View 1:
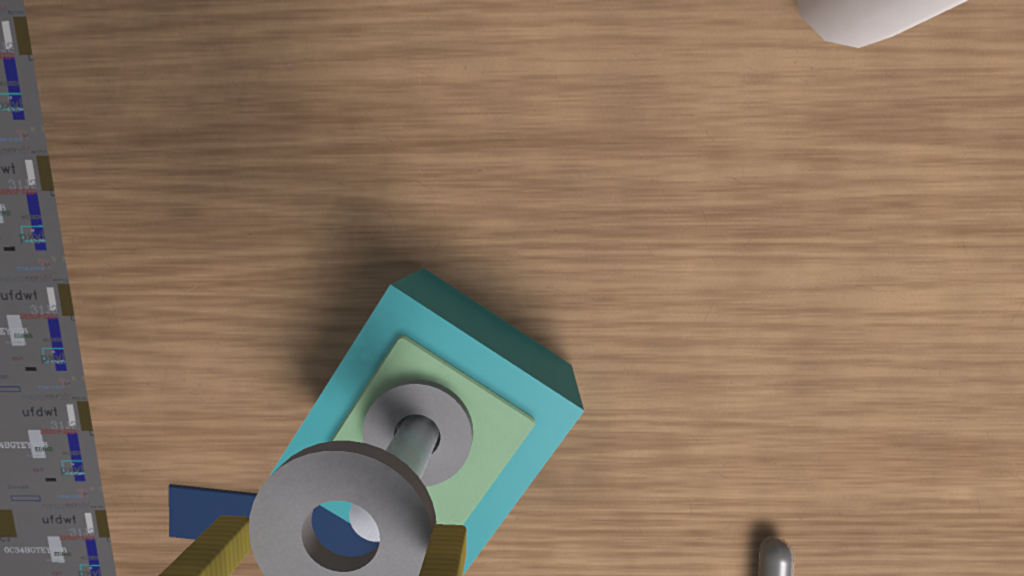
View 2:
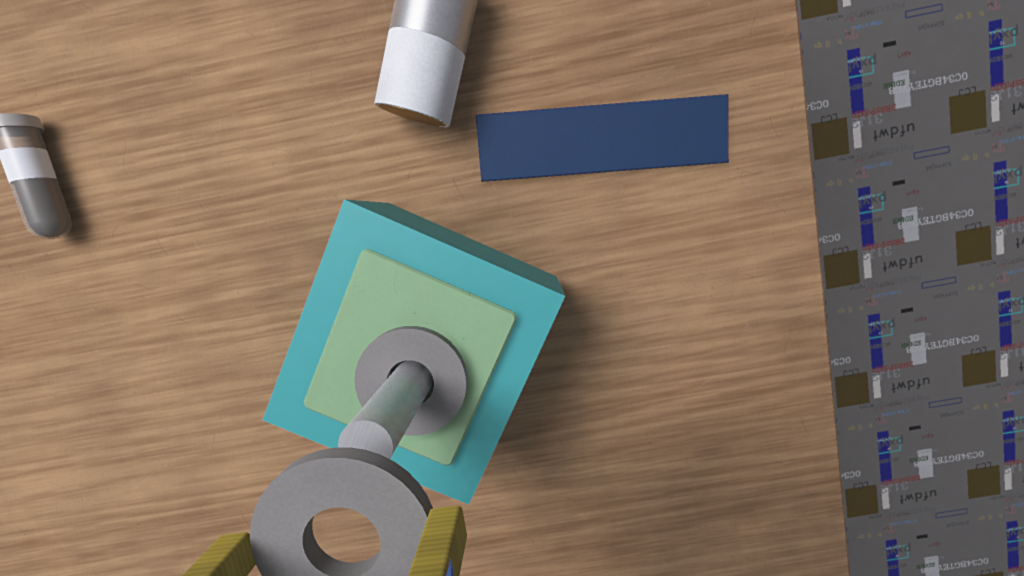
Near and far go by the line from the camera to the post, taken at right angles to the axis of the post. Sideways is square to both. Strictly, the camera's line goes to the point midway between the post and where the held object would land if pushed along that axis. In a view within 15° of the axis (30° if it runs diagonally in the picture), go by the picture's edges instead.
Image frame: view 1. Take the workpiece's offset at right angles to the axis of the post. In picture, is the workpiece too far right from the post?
No
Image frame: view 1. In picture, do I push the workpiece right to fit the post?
Yes
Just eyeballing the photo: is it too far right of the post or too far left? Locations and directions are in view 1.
It's too far left.
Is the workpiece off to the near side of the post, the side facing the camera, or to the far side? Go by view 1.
near
